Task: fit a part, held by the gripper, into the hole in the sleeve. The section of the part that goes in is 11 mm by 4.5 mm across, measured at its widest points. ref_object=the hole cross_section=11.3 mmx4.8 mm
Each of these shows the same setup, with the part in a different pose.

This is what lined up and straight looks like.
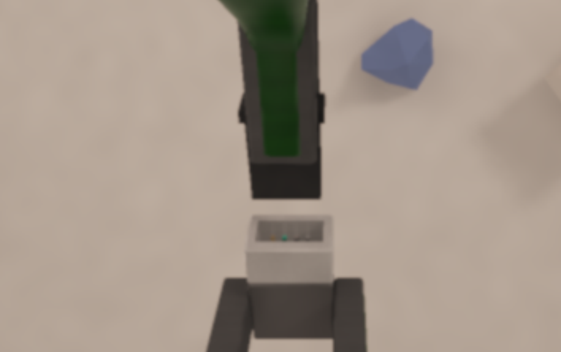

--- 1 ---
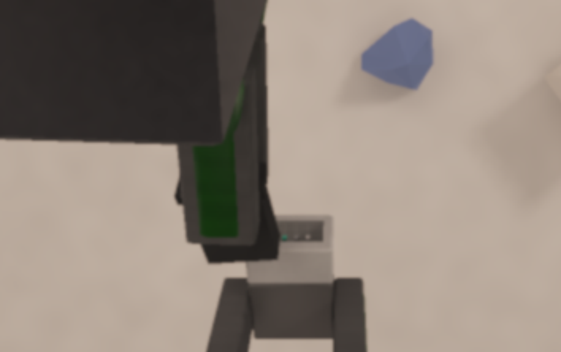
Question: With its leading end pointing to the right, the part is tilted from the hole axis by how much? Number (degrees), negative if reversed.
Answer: +7

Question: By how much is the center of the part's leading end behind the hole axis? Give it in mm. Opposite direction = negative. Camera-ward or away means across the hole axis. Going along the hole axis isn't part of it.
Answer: -4.7

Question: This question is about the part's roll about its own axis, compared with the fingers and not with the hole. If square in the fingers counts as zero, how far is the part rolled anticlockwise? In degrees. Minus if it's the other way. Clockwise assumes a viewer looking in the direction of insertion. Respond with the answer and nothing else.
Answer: -1

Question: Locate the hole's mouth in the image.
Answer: (289, 231)

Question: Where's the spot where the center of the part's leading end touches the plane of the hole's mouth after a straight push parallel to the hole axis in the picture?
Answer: (246, 258)

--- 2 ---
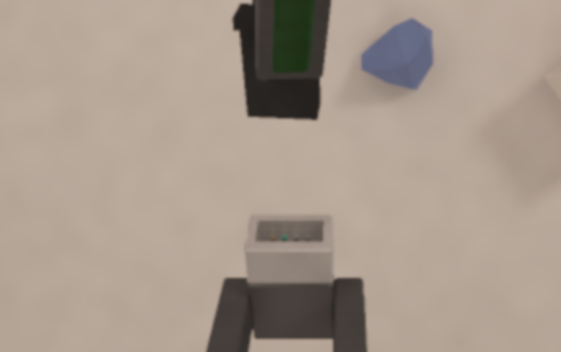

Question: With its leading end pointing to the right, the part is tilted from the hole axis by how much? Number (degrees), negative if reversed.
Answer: 0

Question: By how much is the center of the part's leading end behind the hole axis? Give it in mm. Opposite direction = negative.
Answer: +4.2

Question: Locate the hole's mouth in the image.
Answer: (289, 231)

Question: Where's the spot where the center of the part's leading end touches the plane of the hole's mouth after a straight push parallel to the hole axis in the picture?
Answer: (290, 212)

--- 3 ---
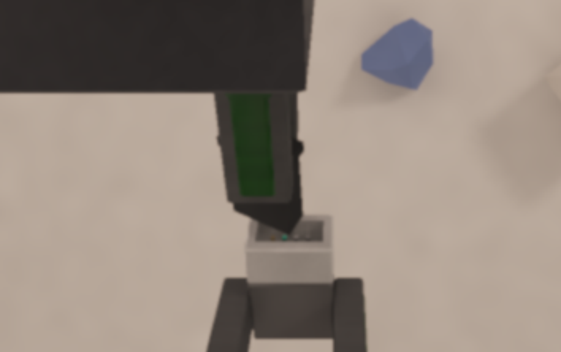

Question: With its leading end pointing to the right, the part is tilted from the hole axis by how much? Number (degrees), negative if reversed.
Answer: +1

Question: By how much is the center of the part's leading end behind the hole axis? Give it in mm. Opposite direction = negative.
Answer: +1.5

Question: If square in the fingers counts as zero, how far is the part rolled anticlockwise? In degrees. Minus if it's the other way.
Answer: -27

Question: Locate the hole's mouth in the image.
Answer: (289, 231)

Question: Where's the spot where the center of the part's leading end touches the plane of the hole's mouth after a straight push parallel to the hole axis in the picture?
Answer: (269, 226)

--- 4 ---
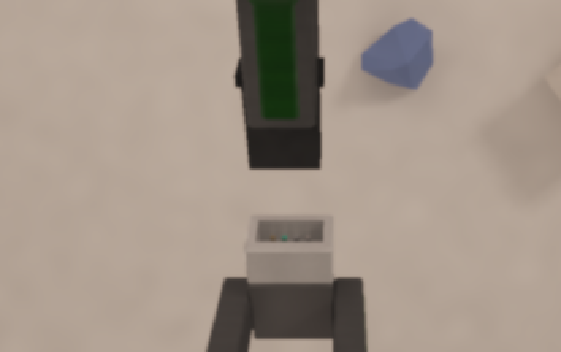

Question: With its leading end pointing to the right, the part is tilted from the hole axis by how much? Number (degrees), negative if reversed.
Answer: 0

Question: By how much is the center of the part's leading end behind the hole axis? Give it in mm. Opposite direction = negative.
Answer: -0.1

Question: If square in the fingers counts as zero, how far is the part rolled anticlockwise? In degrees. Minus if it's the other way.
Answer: 0

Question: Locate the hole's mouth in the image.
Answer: (289, 231)

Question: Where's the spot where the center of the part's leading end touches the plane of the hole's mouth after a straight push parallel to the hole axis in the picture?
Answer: (290, 231)

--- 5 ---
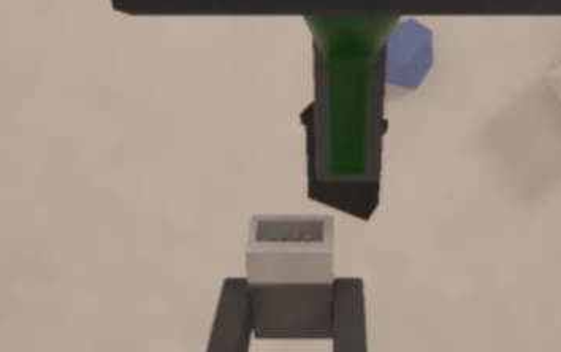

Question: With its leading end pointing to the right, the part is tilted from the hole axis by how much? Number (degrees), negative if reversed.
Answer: 0

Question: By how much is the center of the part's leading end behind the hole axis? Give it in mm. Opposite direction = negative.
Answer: +0.1

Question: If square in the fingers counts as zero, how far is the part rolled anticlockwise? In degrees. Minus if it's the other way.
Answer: -28

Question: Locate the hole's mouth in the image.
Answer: (289, 231)

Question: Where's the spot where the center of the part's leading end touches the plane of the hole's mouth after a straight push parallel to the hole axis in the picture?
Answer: (343, 228)

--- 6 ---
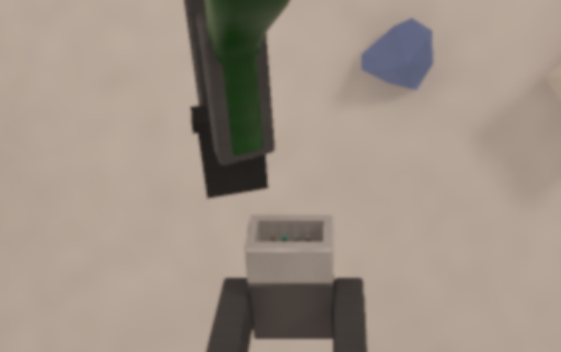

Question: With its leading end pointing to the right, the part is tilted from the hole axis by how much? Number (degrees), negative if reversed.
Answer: 0

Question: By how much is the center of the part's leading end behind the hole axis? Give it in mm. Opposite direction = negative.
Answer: +11.8

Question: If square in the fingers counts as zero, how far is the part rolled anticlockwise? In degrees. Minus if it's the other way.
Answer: -9

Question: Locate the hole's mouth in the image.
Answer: (289, 231)

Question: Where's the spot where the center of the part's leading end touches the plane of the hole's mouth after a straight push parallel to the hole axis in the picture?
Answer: (237, 189)
